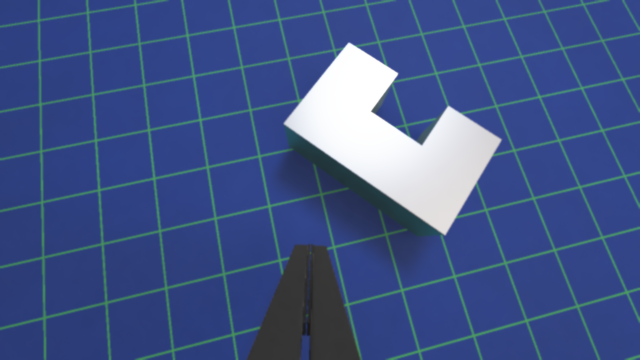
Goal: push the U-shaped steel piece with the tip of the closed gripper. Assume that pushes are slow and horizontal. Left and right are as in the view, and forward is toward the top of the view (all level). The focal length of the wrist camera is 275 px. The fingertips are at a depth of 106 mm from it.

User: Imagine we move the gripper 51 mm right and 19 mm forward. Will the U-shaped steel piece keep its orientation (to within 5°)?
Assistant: No.

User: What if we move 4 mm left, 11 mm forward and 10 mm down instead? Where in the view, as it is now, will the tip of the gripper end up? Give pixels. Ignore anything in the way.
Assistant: (301, 223)

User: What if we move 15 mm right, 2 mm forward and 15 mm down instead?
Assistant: (343, 243)

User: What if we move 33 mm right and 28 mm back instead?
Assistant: (401, 328)

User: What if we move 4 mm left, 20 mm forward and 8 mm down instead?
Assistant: (300, 200)

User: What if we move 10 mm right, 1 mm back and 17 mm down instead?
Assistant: (333, 250)

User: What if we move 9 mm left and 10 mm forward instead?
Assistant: (286, 222)
